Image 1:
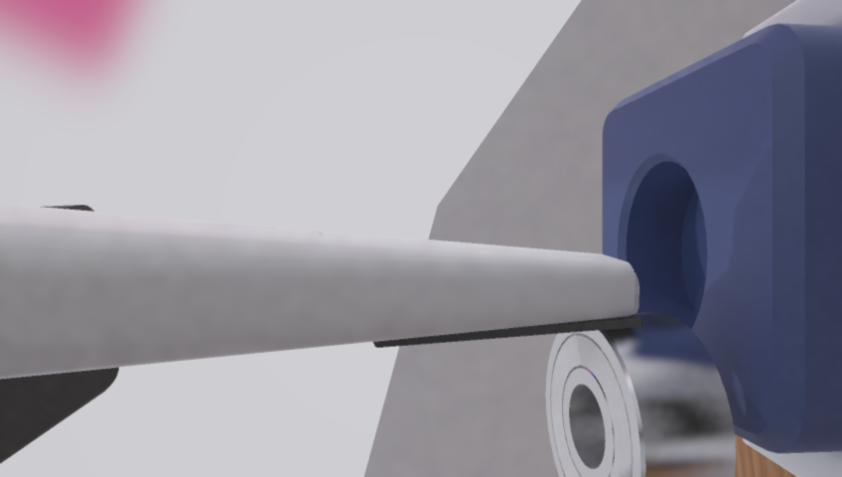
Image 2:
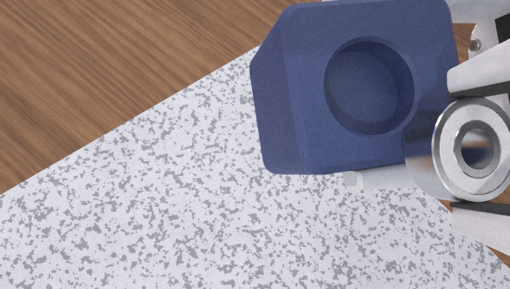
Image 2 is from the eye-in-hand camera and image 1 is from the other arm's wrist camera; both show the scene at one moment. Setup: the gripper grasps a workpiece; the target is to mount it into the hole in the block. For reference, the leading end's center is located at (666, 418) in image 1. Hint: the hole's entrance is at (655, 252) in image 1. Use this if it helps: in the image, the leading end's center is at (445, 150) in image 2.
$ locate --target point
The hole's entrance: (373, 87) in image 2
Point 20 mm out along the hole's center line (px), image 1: (505, 252)
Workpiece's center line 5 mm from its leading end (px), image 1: (624, 422)
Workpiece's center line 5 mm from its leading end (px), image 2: (461, 149)
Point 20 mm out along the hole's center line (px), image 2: (419, 66)
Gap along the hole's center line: 5 mm
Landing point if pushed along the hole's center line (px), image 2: (433, 151)
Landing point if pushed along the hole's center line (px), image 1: (709, 416)
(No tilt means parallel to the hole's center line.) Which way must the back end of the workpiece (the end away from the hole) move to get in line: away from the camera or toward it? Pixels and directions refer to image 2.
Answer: Toward it
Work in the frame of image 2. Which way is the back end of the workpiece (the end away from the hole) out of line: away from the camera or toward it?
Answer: Away from the camera
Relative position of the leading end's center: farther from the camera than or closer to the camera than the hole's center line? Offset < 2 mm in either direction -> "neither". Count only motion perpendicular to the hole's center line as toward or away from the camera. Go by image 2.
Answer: Farther
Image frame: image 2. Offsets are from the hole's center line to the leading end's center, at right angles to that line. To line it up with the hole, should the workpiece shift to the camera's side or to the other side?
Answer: the camera's side
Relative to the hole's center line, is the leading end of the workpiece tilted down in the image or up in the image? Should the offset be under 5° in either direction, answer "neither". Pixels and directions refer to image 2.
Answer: neither
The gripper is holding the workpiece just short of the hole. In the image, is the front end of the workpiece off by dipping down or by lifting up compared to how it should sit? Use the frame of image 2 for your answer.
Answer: up
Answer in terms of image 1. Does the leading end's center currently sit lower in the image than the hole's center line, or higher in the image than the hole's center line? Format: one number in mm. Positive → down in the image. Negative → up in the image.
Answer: 20
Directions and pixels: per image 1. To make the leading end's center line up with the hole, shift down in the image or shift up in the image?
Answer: Up
